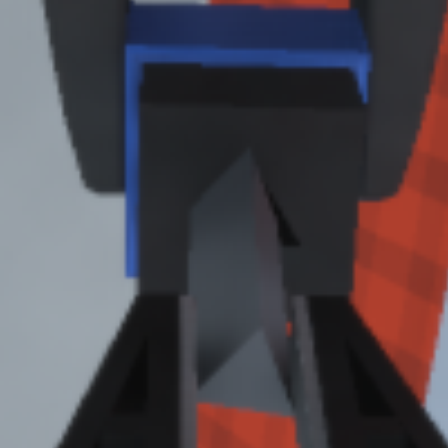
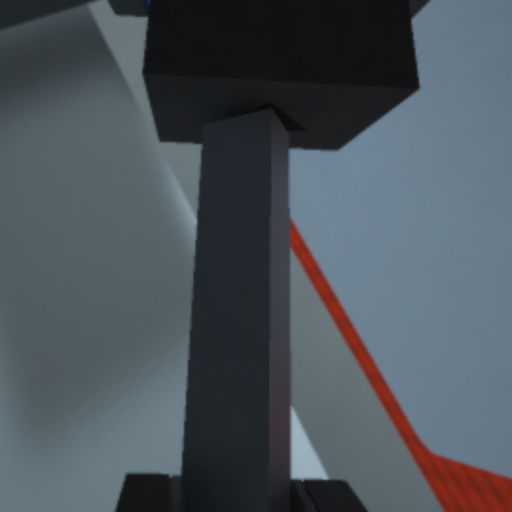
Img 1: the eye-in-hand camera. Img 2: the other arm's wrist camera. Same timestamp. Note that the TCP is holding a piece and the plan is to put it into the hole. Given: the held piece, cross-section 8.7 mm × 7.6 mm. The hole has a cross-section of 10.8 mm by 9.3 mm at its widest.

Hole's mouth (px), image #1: (248, 217)
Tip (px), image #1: (239, 194)
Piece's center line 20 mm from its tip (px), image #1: (243, 289)
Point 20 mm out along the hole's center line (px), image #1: (257, 313)
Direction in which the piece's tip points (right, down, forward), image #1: [-0.10, -0.43, 0.90]
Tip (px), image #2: (254, 122)
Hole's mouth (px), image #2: (261, 121)
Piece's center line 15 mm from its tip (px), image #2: (250, 301)
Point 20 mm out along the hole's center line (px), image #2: (260, 352)
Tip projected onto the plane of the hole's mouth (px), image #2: (254, 112)
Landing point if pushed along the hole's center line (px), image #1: (238, 189)
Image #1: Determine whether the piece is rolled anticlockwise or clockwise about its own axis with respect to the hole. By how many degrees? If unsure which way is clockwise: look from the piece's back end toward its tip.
Clockwise, 9.7°
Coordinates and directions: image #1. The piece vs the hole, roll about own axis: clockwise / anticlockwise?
Clockwise
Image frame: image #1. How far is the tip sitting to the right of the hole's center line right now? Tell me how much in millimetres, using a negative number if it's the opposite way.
-1
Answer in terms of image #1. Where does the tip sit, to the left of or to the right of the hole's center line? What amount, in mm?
Left, 1 mm
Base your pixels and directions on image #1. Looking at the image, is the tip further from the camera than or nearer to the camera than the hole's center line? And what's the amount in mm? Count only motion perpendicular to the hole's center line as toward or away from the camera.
Nearer, 3 mm
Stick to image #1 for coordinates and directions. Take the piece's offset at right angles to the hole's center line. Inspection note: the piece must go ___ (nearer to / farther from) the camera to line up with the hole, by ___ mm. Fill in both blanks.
Farther from, 3 mm
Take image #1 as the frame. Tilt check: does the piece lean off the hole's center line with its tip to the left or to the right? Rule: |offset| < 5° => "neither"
neither
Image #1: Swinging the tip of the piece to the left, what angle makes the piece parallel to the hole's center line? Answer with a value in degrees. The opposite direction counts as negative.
0.7
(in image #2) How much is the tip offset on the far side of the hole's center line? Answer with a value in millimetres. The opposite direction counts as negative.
-3
